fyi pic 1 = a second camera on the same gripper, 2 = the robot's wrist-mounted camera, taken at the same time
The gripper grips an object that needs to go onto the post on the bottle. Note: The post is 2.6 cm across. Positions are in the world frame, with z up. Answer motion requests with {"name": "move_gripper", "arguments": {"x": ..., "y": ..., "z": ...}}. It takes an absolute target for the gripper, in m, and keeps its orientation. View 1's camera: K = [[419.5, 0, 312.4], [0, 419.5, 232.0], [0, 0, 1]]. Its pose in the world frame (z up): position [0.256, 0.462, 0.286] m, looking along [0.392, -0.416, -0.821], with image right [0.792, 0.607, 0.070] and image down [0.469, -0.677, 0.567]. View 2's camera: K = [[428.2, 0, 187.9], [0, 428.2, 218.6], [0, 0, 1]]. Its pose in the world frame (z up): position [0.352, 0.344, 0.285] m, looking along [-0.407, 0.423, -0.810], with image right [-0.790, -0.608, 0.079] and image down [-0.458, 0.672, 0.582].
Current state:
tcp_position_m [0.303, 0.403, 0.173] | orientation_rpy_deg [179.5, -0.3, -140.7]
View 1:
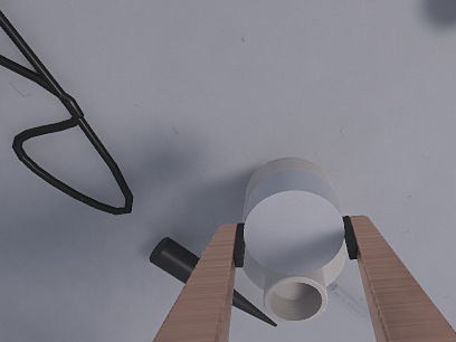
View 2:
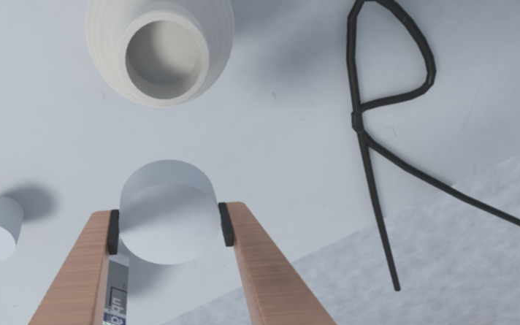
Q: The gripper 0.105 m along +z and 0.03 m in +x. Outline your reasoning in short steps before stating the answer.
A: Now at [0.303, 0.403, 0.173]
Move by [0.030, 0.000, 0.105]
x: 0.303 + 0.030 = 0.333
y: 0.403 + 0.000 = 0.403
z: 0.173 + 0.105 = 0.278
=> {"name": "move_gripper", "arguments": {"x": 0.333, "y": 0.403, "z": 0.278}}
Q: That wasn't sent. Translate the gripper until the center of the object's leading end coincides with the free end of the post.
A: {"name": "move_gripper", "arguments": {"x": 0.330, "y": 0.368, "z": 0.171}}
